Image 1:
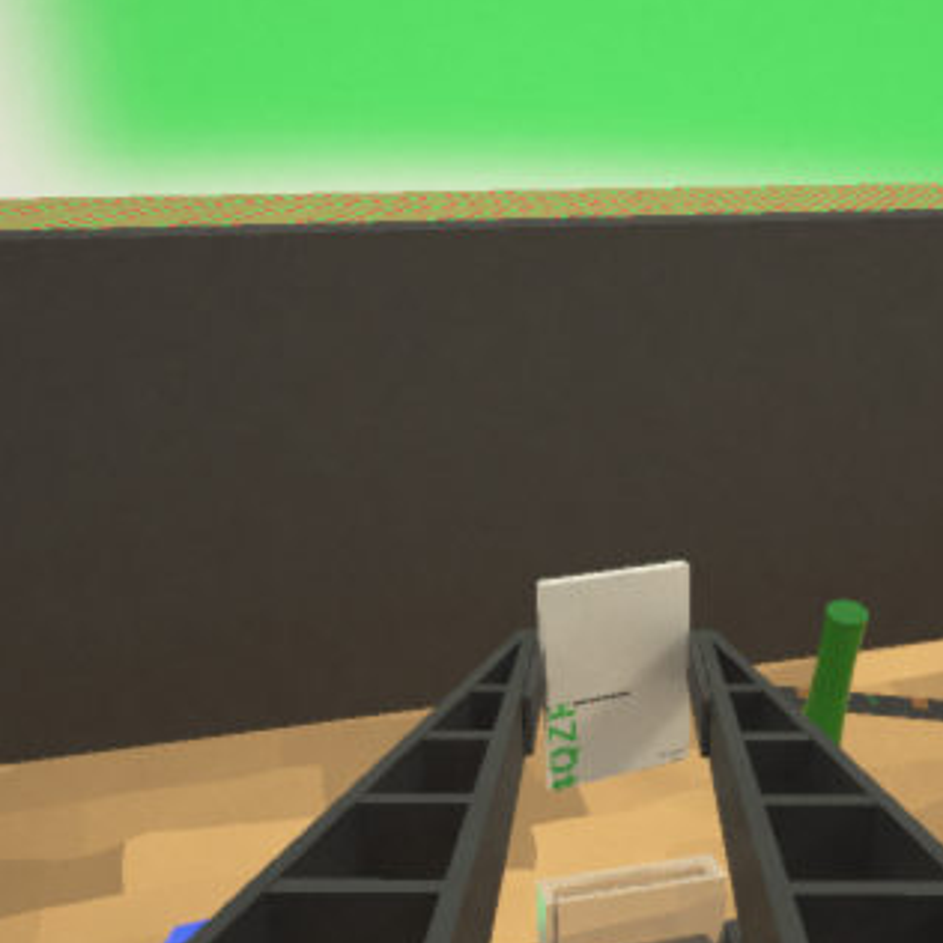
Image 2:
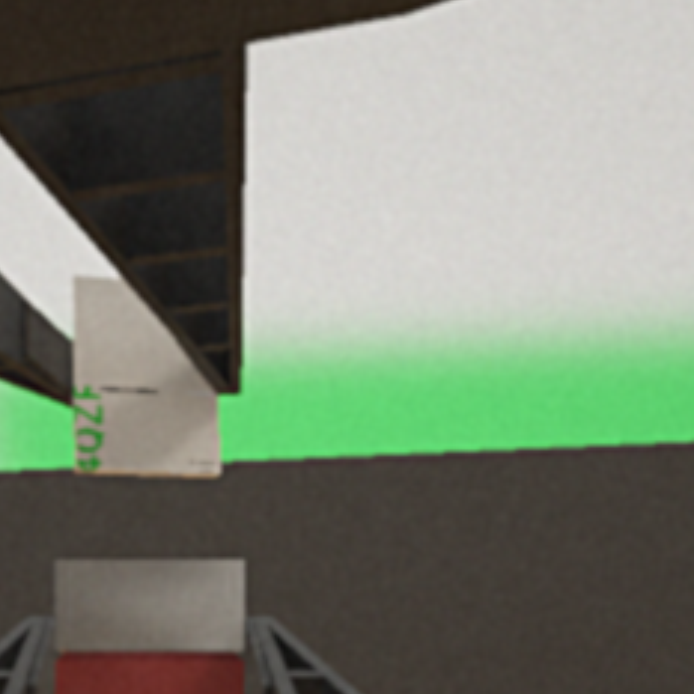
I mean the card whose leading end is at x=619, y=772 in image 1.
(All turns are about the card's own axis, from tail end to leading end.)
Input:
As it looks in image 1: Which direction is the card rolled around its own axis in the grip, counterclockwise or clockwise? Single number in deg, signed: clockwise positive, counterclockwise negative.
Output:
-28
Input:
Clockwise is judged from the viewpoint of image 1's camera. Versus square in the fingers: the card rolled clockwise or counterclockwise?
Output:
counterclockwise
